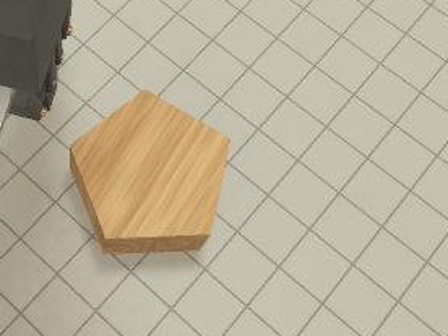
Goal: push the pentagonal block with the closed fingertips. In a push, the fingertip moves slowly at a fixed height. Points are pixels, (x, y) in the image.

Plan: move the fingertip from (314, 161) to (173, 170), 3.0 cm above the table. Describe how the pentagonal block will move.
It slides along with almost no turn.

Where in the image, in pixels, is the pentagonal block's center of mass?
(148, 178)
